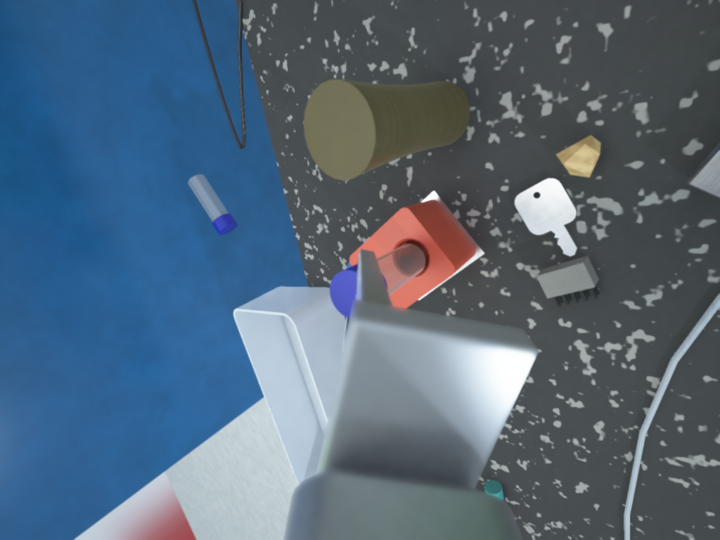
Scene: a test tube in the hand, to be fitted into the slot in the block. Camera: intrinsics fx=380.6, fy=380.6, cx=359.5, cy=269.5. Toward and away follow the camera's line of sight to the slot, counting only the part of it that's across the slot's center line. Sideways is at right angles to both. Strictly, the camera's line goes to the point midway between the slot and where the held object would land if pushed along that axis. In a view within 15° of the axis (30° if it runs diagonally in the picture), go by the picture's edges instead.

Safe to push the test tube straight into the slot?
Yes. It's lined up and straight, so slide it straight in.
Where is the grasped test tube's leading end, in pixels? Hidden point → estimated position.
[410, 259]
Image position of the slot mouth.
[410, 257]
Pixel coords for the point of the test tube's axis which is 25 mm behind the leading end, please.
[392, 270]
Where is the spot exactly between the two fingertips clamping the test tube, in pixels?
[359, 282]
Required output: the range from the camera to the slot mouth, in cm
23.0 cm
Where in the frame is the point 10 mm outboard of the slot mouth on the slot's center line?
[403, 261]
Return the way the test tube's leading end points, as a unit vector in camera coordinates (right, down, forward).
[0.50, -0.26, 0.83]
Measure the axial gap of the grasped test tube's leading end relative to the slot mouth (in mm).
2.1
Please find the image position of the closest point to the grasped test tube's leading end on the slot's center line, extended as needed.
[409, 258]
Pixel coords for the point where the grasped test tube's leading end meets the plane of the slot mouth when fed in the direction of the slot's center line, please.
[412, 258]
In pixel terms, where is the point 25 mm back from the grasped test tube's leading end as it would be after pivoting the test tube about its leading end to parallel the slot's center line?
[392, 270]
